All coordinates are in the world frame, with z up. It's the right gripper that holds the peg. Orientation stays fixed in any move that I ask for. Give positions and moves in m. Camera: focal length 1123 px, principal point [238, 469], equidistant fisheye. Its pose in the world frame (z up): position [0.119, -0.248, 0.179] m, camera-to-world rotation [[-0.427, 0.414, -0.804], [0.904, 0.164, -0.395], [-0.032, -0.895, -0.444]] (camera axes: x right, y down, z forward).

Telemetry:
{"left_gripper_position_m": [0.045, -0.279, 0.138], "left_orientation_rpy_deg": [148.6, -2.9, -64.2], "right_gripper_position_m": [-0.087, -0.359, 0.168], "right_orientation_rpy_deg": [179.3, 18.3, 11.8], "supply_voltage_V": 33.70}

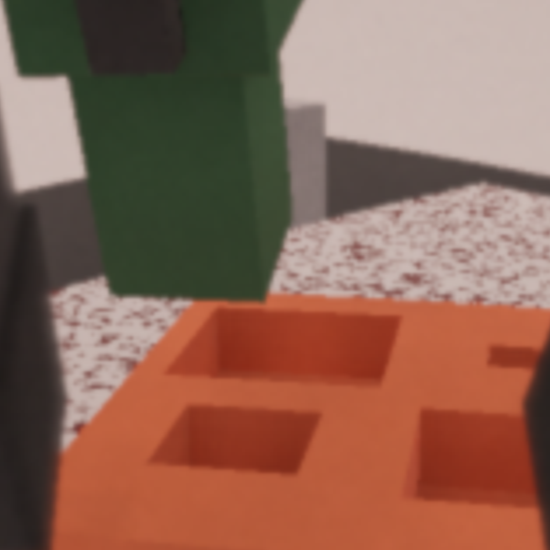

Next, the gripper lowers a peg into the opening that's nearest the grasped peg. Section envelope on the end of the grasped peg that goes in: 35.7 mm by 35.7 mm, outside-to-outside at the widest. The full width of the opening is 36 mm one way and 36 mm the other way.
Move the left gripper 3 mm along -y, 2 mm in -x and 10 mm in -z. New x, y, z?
[0.043, -0.282, 0.128]

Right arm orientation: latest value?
[179.3, 18.3, 11.8]
